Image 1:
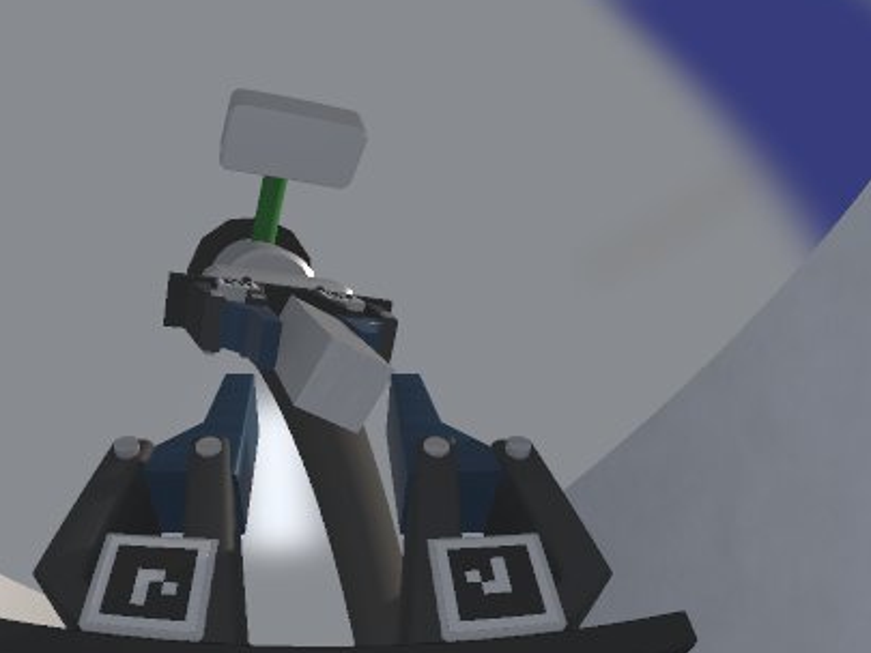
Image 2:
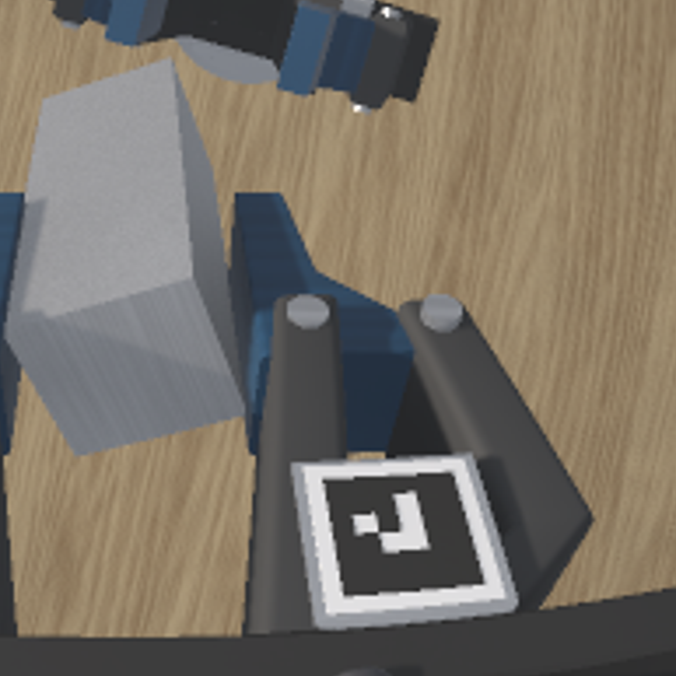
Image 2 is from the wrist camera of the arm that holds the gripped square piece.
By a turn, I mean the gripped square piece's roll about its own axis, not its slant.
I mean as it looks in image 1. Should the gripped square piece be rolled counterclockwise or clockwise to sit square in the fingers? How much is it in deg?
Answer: counterclockwise, 20°
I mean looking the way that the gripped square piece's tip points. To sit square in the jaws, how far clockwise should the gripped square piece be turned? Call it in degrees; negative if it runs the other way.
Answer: +20
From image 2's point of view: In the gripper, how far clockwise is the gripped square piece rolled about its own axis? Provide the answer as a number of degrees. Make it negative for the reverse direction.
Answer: -20
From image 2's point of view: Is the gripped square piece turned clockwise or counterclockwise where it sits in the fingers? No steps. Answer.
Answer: counterclockwise
